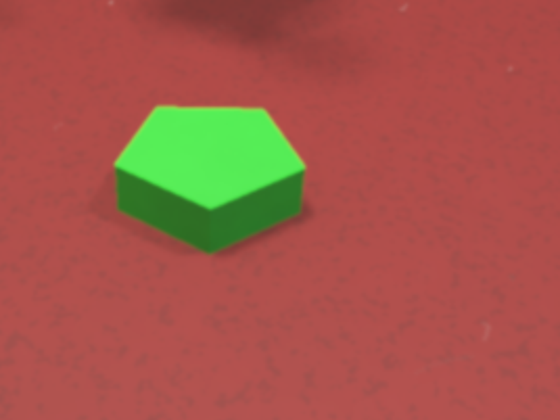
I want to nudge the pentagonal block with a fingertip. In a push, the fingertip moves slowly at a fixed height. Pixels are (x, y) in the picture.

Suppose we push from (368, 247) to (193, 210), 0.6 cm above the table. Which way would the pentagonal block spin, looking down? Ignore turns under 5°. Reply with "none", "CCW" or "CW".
CW
